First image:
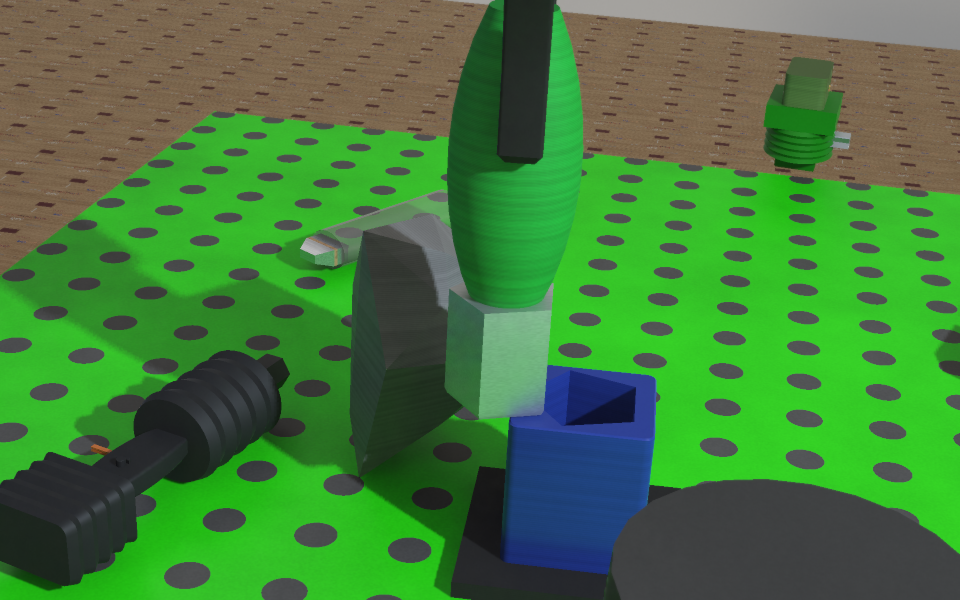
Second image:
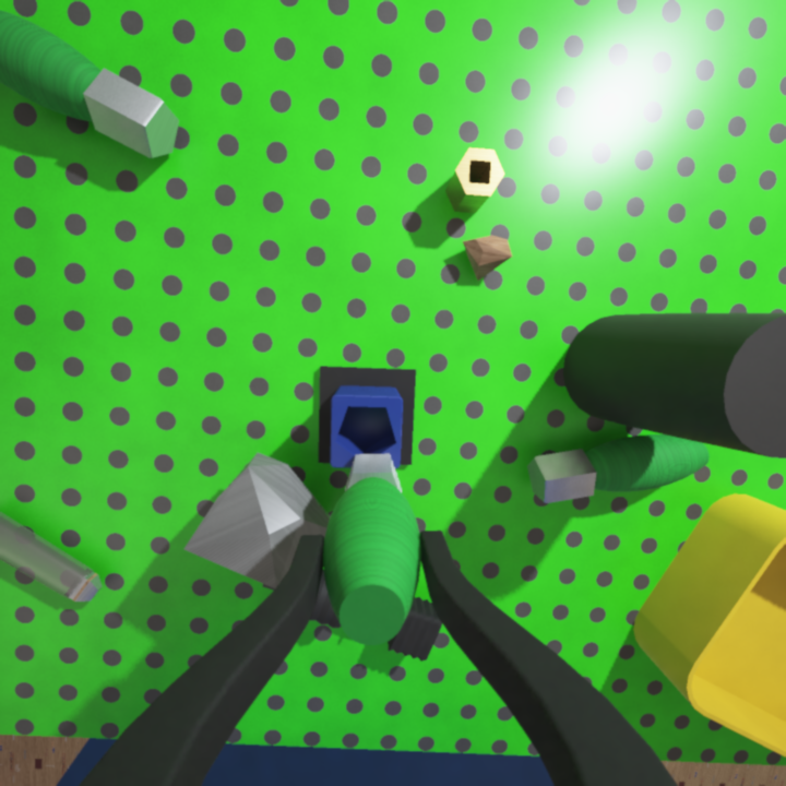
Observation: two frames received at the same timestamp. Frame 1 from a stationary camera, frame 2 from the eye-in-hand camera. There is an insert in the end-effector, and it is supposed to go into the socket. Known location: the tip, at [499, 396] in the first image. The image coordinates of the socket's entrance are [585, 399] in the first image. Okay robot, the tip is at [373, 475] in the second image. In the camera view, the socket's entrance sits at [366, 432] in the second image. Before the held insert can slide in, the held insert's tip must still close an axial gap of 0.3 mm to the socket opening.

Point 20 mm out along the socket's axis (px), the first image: [592, 320]
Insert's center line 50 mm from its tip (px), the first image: [512, 191]
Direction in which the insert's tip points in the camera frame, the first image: [-0.05, 0.91, 0.41]
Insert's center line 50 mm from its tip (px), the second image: [372, 528]
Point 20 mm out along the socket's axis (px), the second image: [366, 444]
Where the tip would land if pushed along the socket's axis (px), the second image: [373, 475]
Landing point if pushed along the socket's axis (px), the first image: [499, 397]
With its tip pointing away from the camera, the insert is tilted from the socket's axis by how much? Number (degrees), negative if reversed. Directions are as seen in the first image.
-1
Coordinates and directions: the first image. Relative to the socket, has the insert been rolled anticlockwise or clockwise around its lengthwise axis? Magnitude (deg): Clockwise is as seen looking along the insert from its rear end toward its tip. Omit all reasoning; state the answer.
Anticlockwise, 3°
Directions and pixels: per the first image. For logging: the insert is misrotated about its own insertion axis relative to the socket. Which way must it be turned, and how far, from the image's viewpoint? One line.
clockwise 3 degrees
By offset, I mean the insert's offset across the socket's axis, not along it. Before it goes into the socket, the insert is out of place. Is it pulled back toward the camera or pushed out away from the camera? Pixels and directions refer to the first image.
Pulled back
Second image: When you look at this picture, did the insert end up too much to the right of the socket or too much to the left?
right
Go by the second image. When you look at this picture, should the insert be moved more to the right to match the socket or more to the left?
left
